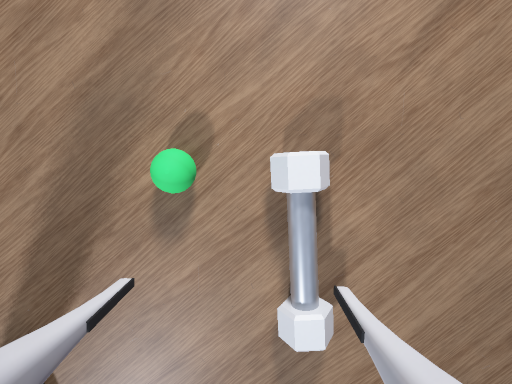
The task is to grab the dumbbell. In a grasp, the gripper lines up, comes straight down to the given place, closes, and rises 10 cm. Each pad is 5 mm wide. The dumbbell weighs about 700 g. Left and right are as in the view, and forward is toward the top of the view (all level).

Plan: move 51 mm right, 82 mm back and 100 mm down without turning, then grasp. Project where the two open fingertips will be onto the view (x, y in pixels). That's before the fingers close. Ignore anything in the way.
(242, 324) and (359, 328)

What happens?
It swings in the fingers, since they grip too far from its center of mass.

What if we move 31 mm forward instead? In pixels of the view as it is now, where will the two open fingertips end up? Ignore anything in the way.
(132, 223) and (335, 230)

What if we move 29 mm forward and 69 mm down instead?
(171, 205) and (311, 211)

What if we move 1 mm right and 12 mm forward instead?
(136, 260) and (336, 267)

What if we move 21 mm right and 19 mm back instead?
(175, 316) and (371, 323)

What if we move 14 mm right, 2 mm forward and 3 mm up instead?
(158, 280) and (361, 288)

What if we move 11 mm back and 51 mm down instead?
(165, 267) and (314, 273)

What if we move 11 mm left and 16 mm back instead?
(114, 310) and (311, 317)
